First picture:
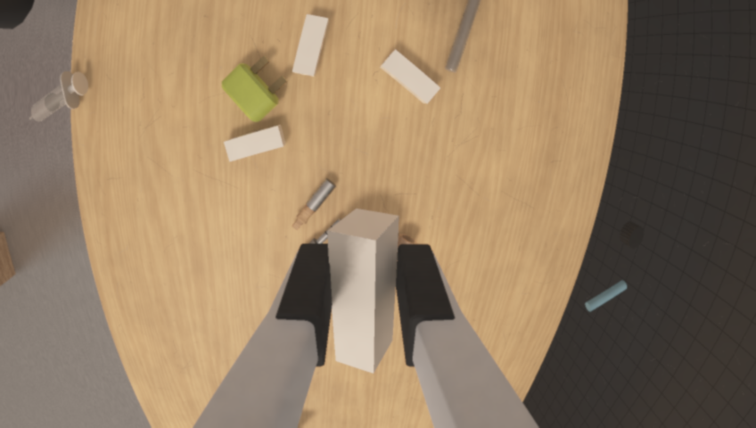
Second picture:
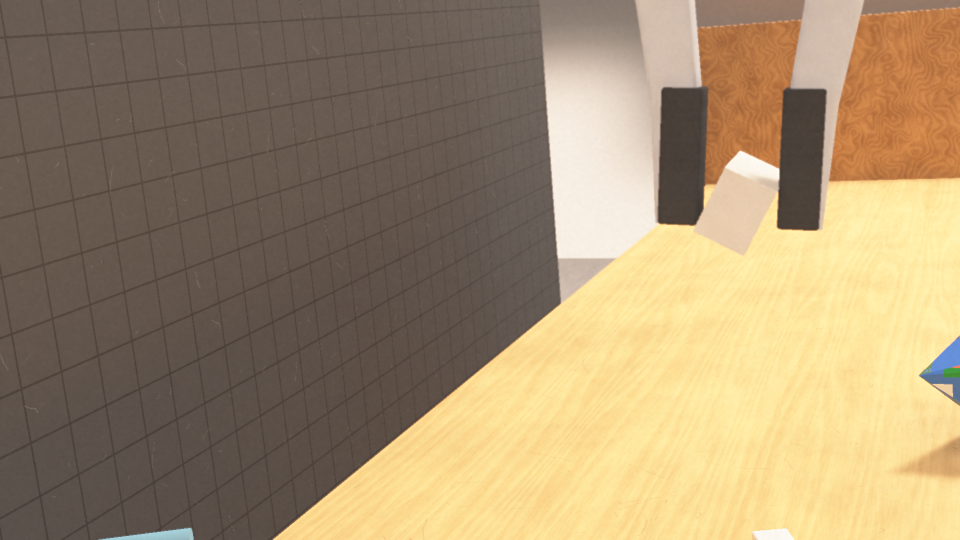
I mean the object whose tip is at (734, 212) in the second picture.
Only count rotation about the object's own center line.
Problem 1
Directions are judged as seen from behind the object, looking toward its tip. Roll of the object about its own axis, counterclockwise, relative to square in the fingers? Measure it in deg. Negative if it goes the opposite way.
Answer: 24
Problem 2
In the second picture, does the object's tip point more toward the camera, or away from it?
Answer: Toward
